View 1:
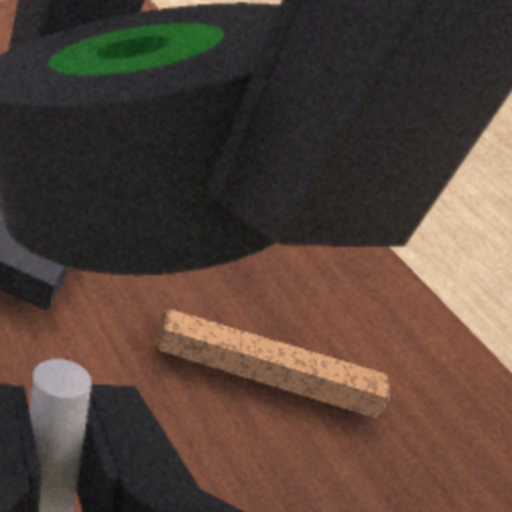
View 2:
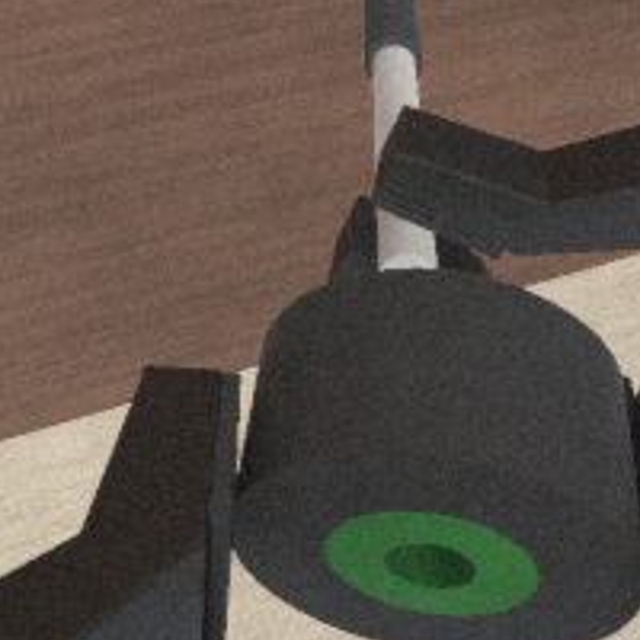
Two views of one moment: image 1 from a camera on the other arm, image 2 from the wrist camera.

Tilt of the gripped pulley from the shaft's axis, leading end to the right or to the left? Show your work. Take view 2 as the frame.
Leading end at (436,378)
10 mm back along its center line: (433,469)
If it were straight, that would be at (444,455)
The difference has a component of 11.9 px to the left
At about 10.46 px/mm, that's 11.9 / 10.46 = 1.1 mm
Its tail end leans asin(1.1 / 10) = 6° that way, so its leading end points to the right
So: Right
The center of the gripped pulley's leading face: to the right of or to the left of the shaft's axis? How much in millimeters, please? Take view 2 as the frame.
Right, 2.4 mm
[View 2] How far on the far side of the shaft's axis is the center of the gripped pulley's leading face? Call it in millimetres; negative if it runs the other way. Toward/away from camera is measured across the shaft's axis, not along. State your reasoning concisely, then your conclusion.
View 2: leading end at (436,378), shaft at (408,278)
View 1: leading end at (150,195), shaft at (62,377)
Let g be the gap along the axis, d the offset away from view 2's camera, and s the offset to the right in view 2
s ≈ 2.4 mm
In view 2 it looks 10.2 mm out along the axis: 0.63 g + 0.78 d - 0.01 s = 10.2
In view 1 it looks 23.6 mm out along the axis: 0.77 g - 0.42 d - 0.48 s = 23.6
Solving: g = 27.3 mm, d = -8.9 mm
So: -8.9
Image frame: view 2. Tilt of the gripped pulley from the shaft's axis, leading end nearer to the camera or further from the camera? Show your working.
If it were straight, the gripped pulley would be seen about 44° from end-on
It's seen about 57° from end-on
Its tail end leans 57 - 44 = 13° further from the camera, so its leading end points nearer to the camera
So: Nearer
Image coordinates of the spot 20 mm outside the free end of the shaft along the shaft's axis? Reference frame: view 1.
(75,253)
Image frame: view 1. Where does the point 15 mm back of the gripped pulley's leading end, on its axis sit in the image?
(136,81)
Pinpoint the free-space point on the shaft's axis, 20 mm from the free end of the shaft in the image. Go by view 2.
(416,391)
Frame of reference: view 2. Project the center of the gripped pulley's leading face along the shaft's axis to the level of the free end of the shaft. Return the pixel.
(421,222)
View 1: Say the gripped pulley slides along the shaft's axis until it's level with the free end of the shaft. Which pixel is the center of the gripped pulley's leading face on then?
(122,369)
